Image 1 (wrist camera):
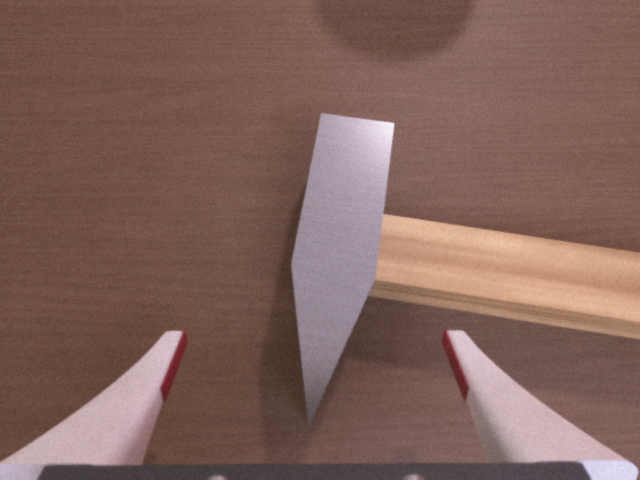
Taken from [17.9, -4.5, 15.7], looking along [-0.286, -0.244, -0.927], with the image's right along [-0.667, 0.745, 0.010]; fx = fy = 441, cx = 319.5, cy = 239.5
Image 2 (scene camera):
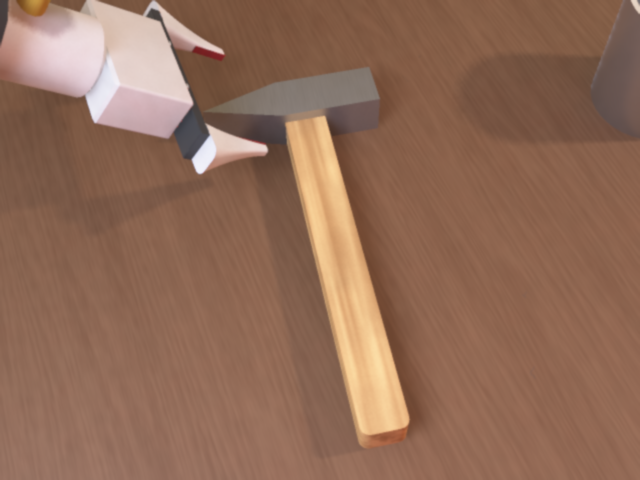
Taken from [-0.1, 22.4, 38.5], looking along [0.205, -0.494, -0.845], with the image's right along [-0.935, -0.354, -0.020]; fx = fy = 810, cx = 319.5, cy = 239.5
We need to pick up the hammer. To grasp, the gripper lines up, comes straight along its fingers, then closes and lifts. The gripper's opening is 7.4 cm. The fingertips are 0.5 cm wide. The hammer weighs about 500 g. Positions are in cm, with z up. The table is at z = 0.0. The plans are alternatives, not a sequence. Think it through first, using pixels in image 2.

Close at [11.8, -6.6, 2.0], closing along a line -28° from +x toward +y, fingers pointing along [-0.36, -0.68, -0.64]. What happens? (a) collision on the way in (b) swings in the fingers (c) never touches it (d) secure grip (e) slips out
Open fingertips: [276, 87] and [359, 158]
Their height above the table: 2.0 cm
Way in: a finger hits the hammer at [260, 88].
Answer: a

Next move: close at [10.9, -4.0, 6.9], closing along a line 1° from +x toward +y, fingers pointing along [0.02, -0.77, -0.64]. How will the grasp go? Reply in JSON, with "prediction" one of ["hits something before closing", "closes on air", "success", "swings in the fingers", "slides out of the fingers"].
Open fingertips: [247, 82] and [381, 116]
Their height above the table: 6.9 cm
Way in: clear.
Between the pads: nothing. They close 6.2 cm to the side of it.
Answer: {"prediction": "closes on air"}
